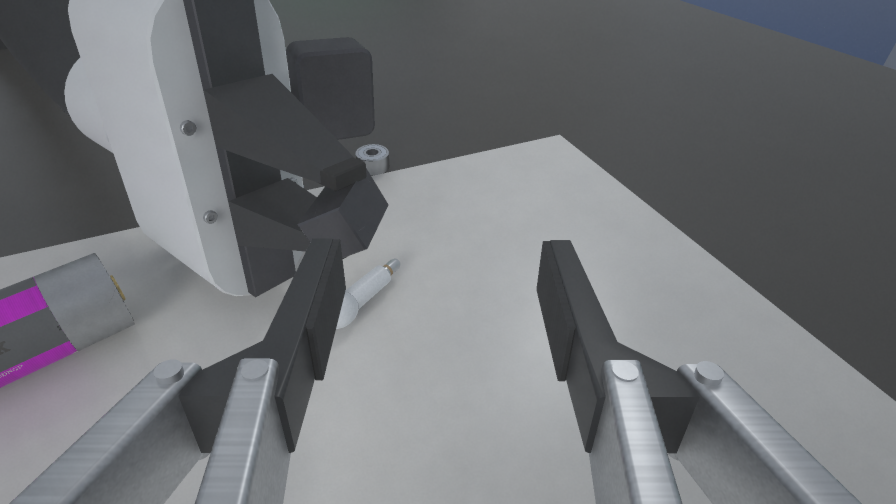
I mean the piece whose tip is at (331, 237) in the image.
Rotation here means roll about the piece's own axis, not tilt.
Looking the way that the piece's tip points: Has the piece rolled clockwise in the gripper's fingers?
yes
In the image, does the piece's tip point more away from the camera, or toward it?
toward
